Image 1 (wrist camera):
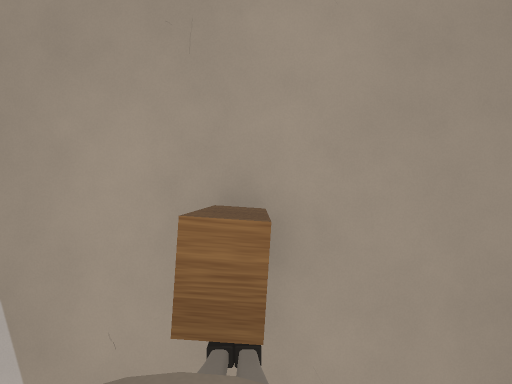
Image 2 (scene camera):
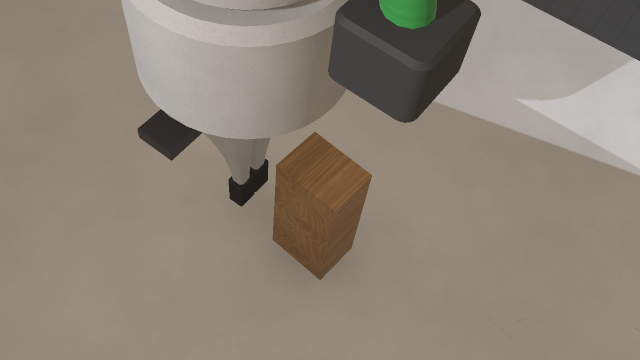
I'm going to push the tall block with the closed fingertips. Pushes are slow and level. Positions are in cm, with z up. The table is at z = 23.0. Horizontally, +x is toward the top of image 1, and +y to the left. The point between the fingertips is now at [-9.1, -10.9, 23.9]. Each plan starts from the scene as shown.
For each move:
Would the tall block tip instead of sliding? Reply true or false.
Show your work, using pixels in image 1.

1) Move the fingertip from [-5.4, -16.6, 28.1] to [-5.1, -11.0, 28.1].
Center of mass: [231, 254]
Path: [419, 278] to [229, 265]
The push is 5.1 cm up, and the edge of the base is 1.2 cm past the center of mass.
Tipping takes table friction over about 0.2, and most tables have more.
Answer: true

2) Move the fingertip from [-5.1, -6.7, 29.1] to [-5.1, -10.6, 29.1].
Center of mass: [231, 254]
Path: [64, 273] to [211, 275]
The push is 6.1 cm up, and the edge of the base is 1.2 cm past the center of mass.
Tipping takes table friction over about 0.2, and most tables have more.
Answer: true
